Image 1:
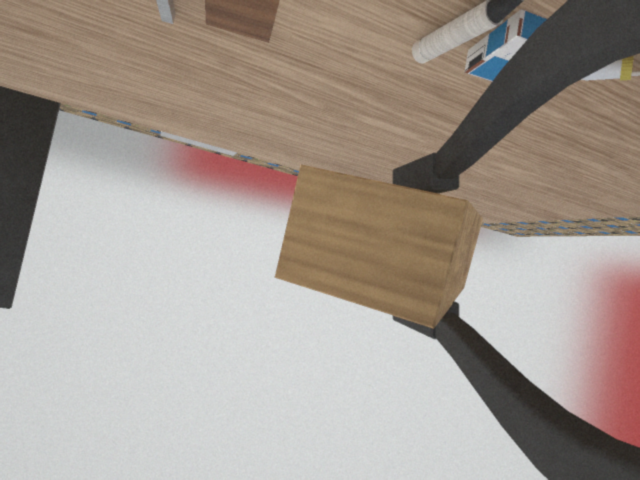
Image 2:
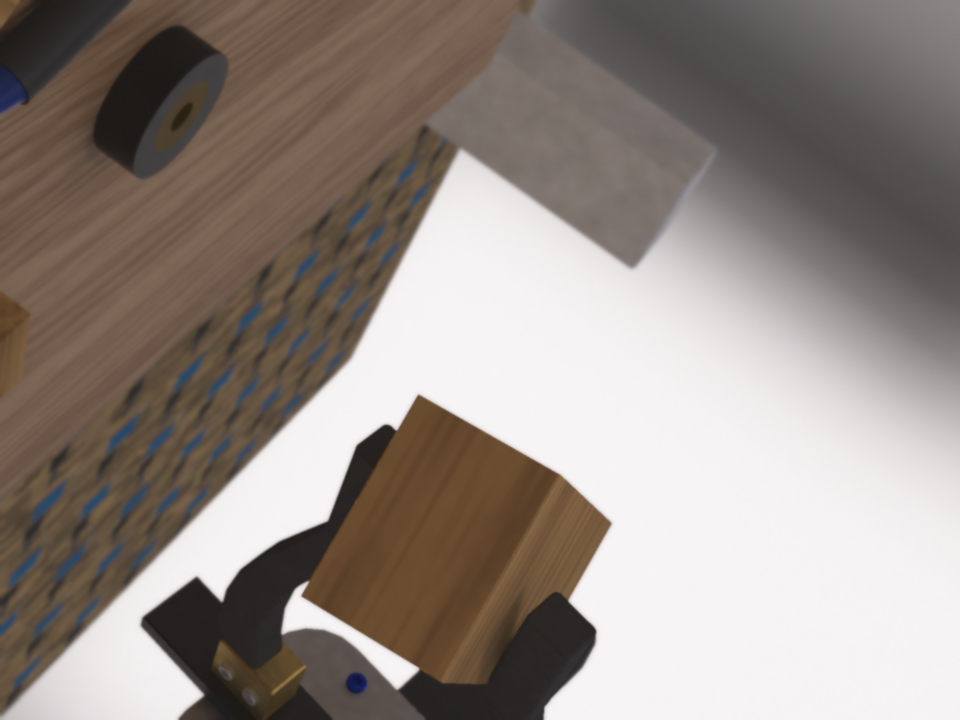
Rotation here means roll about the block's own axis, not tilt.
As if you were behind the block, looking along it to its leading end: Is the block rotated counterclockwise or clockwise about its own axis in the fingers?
clockwise

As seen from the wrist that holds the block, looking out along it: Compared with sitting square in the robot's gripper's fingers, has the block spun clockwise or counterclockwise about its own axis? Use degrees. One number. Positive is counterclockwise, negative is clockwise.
-14

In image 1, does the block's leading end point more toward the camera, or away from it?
away

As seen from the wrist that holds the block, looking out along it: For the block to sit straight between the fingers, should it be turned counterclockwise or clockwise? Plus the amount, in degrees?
14° counterclockwise
